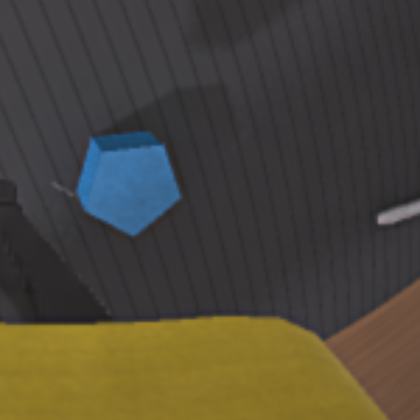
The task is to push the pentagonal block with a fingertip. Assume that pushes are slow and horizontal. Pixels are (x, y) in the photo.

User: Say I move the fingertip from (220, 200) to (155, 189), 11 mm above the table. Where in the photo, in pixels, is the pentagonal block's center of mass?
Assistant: (127, 180)

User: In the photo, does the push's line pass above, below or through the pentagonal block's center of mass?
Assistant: Through it

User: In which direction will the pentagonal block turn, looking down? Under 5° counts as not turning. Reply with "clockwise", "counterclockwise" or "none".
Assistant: none
